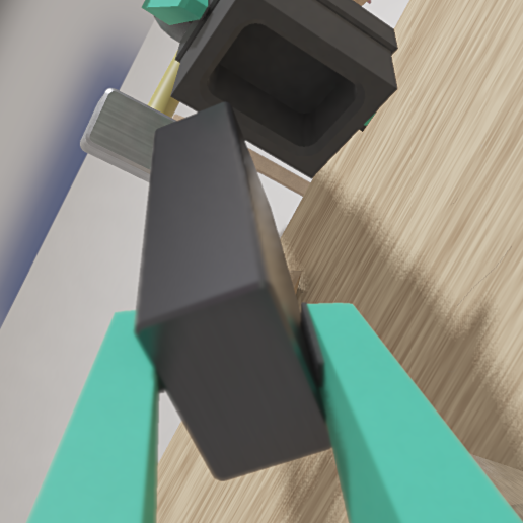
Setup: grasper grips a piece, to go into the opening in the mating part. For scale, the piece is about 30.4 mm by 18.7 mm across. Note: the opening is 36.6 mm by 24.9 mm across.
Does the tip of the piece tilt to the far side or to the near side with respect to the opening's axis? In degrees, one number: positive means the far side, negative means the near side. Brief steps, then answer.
If it were straight, the piece would be seen about 38° from end-on
It's seen about 22° from end-on
Its tail end leans 38 - 22 = 16° to the near side, so its tip points to the far side
So: 16
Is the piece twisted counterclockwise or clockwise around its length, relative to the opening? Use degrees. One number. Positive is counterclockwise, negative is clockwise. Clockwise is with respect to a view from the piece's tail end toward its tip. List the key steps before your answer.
Across its tip, its midline runs from (180, 185) to (249, 159)
Matched to the opening, that would run from (195, 201) to (234, 142)
So it's rolled about 36° clockwise
So: -36
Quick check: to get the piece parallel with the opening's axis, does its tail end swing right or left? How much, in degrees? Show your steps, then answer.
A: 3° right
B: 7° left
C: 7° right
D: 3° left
Tip at (214, 172)
50 mm back along its center line: (228, 285)
If it were straight, that would be at (186, 340)
The difference has a component of 36.8 px right
At about 5.72 px/mm, that's 36.8 / 5.72 = 6.4 mm
Its tail end leans asin(6.4 / 50) = 7° that way, so its tip points left
So: B
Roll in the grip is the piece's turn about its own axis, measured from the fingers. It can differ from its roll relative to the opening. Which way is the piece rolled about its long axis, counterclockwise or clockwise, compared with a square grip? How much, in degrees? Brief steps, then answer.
Across its tip, its midline runs from (180, 185) to (249, 159)
Square in the fingers, that would run from (177, 173) to (251, 171)
So it's rolled about 21° counterclockwise
So: counterclockwise, 21°
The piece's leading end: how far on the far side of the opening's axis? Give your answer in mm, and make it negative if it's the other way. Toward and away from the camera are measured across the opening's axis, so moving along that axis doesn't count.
2.1
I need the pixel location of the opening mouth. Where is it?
(281, 92)
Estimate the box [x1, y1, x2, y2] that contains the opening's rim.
[200, 20, 364, 156]
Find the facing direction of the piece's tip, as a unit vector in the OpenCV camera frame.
[-0.03, -0.47, 0.88]
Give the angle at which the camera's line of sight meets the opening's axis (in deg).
30°
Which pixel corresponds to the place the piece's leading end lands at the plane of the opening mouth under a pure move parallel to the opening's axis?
(228, 94)
